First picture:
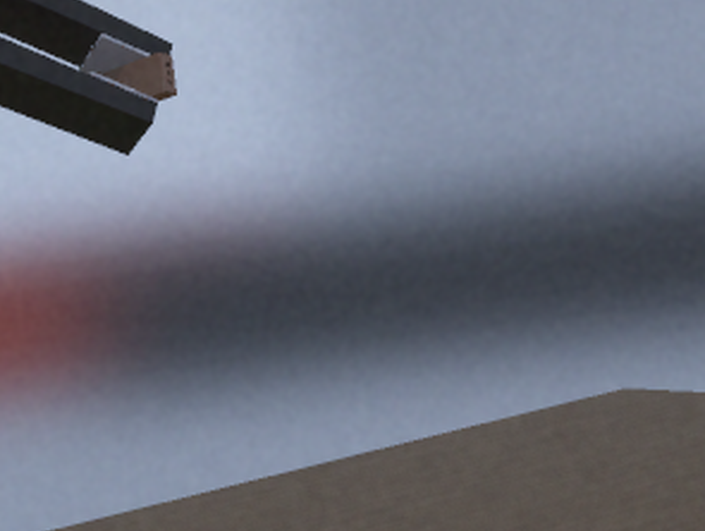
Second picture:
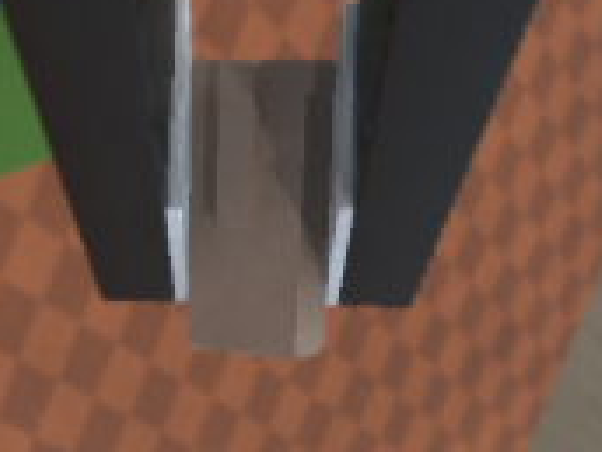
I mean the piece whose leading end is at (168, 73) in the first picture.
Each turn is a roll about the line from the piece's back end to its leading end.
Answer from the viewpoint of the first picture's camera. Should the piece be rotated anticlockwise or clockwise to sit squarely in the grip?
clockwise
